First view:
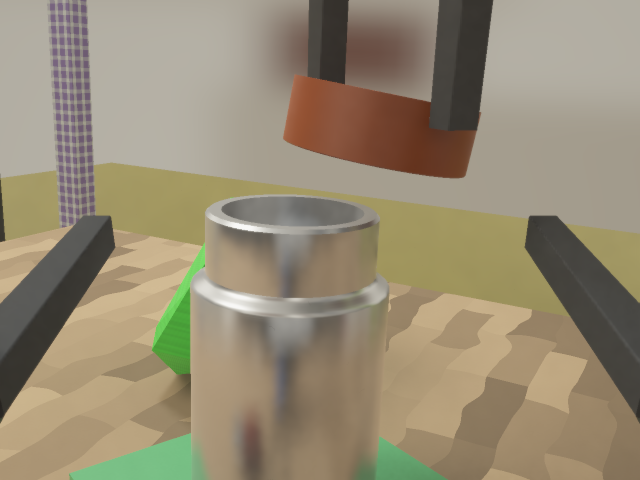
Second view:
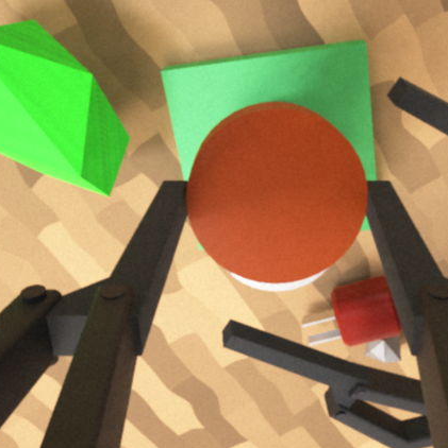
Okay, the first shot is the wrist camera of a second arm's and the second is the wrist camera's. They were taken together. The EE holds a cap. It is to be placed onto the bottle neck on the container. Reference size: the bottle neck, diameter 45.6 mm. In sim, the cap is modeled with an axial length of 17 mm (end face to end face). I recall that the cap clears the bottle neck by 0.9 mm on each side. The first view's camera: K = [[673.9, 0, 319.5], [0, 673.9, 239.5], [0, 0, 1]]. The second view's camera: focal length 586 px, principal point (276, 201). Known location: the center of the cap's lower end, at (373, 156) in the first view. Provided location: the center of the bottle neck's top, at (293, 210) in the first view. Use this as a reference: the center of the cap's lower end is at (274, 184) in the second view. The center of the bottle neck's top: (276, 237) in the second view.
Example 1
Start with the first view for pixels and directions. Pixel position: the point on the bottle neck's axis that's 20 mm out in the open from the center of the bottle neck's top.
(295, 133)

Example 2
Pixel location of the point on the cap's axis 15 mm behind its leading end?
(385, 102)

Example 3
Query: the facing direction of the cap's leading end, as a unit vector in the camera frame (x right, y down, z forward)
[-0.19, 0.95, 0.23]

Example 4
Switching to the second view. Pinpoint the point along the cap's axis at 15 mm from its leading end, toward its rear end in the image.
(277, 197)

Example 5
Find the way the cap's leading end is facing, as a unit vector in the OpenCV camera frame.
[-0.06, -0.28, 0.96]

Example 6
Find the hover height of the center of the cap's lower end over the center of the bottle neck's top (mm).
13.2 mm

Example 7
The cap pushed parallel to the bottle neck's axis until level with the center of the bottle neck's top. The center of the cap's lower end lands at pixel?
(274, 169)

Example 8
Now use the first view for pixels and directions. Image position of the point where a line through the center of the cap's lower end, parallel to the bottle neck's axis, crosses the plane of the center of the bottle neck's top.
(370, 203)

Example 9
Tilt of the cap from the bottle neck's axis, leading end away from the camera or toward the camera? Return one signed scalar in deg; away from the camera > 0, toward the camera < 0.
-1

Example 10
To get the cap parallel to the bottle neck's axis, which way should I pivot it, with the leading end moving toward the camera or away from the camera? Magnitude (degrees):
Away, 1 deg

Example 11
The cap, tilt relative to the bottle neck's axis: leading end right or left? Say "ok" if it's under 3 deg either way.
Left

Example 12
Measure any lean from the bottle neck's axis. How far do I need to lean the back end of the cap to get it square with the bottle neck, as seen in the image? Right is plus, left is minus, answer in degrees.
-9°

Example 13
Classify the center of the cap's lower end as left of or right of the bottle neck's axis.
Right

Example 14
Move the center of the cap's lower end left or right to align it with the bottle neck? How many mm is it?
Left, 20.9 mm

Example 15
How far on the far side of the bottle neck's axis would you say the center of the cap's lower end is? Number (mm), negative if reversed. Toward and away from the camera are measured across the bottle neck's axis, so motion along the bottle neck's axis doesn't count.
14.2
